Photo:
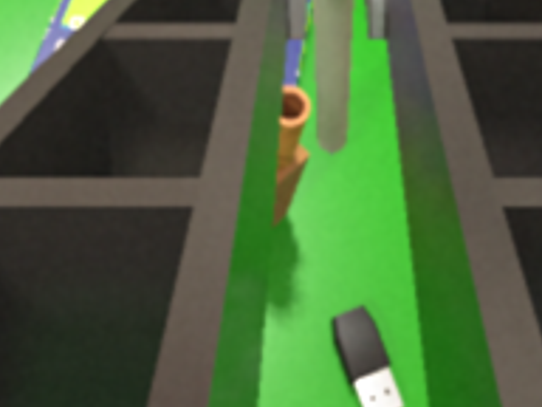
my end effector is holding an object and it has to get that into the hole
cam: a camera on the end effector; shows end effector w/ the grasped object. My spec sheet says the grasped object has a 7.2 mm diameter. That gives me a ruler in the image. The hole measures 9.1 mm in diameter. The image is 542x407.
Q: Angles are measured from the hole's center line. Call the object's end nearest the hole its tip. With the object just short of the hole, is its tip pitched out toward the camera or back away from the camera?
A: Back away from the camera
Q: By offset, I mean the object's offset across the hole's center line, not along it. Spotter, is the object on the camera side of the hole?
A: Yes
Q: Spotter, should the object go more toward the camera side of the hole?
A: No
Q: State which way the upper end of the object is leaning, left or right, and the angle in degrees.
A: Left, 8 degrees
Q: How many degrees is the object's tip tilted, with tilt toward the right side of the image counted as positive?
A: 8°
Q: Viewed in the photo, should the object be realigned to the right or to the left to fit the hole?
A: Left
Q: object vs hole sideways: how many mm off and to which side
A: 15 mm, right
